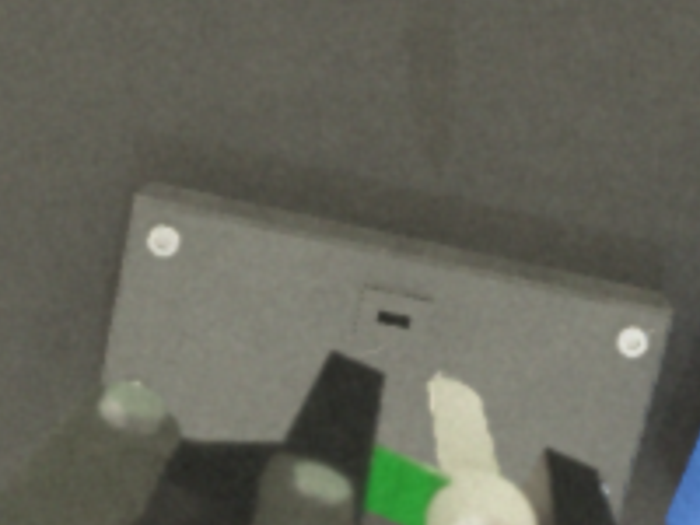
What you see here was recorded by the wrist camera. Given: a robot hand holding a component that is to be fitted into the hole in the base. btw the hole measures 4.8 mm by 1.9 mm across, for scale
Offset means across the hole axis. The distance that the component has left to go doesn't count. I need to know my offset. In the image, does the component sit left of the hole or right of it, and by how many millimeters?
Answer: Right of it, 8.1 mm

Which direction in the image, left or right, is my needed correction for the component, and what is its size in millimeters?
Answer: Left, 8.1 mm

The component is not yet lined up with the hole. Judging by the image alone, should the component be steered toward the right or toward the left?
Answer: Toward the left

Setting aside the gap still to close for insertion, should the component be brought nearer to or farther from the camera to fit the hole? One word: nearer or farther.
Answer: nearer

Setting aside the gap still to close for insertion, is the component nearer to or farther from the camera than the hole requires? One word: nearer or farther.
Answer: farther

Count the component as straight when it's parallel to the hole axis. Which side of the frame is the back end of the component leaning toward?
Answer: Right

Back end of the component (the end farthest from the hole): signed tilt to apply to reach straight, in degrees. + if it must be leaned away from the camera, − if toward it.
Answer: 4°

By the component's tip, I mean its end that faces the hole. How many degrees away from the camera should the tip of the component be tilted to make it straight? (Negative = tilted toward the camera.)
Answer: -4°

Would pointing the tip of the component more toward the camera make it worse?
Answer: No
